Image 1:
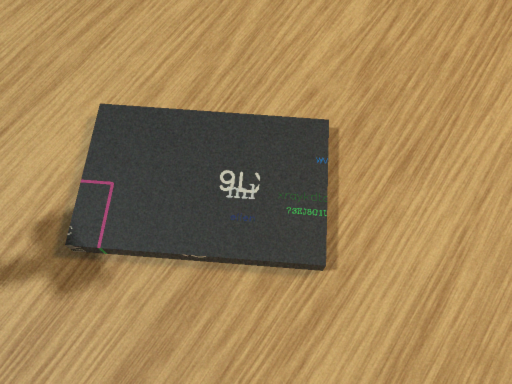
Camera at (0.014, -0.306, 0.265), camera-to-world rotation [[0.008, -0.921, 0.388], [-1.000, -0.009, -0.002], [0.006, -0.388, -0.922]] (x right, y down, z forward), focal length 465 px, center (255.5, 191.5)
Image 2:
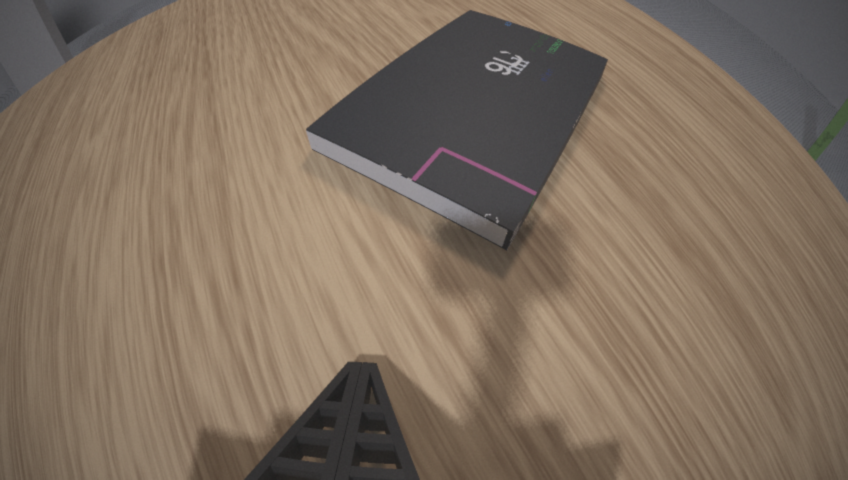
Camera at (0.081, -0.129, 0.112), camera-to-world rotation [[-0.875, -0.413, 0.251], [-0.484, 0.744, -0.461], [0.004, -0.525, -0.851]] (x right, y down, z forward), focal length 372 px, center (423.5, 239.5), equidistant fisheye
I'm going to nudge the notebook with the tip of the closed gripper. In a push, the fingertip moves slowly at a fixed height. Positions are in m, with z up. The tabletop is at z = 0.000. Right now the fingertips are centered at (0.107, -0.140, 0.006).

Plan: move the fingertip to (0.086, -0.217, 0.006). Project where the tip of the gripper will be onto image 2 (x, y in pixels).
(527, 208)

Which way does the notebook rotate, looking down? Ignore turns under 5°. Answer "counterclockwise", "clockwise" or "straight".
counterclockwise
